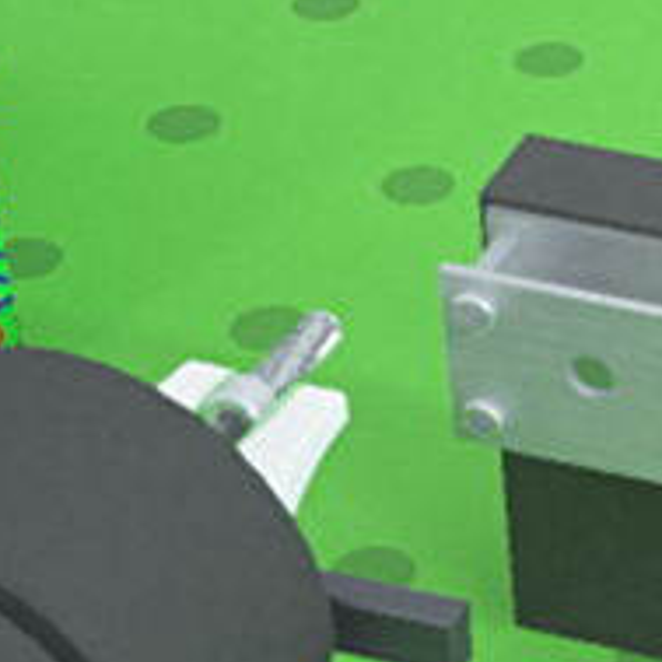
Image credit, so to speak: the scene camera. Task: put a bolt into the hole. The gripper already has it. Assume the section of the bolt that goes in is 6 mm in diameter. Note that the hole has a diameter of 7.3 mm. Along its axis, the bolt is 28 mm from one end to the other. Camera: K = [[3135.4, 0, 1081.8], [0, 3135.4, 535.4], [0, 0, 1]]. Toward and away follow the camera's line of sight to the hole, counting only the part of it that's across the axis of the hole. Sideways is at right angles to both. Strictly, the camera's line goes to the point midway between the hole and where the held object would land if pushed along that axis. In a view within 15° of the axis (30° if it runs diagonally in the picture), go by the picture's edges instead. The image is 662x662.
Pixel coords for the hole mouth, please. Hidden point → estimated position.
[590, 377]

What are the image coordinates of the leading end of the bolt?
[323, 327]

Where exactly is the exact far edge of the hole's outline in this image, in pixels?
[579, 391]

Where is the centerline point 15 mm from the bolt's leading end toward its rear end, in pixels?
[275, 377]

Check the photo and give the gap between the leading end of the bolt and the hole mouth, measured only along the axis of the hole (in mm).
1.3

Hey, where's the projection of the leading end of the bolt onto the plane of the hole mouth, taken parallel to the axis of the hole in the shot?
[327, 323]

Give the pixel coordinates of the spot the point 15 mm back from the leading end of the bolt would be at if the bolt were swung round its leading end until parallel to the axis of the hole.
[275, 385]

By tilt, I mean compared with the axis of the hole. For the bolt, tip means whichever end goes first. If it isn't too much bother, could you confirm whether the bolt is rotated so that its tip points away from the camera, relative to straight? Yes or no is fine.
Yes

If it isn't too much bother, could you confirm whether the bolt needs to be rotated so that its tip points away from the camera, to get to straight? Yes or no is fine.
No

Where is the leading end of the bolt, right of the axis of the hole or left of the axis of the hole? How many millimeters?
34.5 mm left

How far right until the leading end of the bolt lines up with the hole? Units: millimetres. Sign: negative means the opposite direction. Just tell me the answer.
+34.5
